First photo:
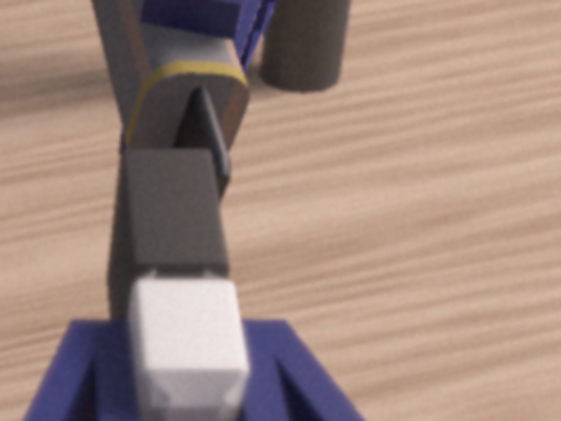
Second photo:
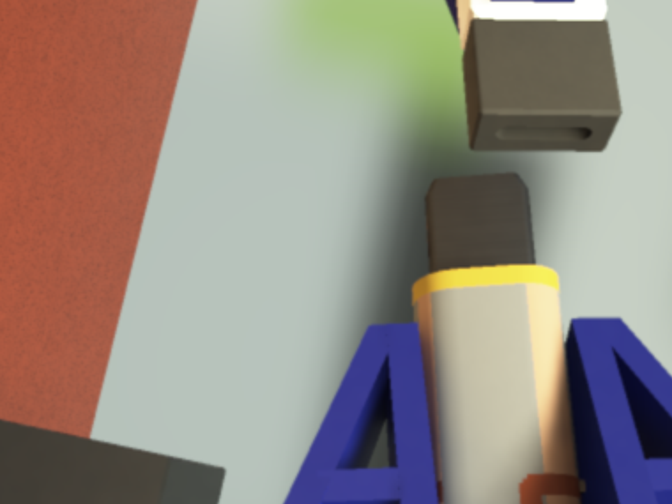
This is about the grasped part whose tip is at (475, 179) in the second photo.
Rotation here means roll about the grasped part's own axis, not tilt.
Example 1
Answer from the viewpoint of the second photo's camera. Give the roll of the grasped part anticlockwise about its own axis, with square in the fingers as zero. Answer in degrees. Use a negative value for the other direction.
+6

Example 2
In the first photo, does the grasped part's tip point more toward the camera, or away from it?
toward
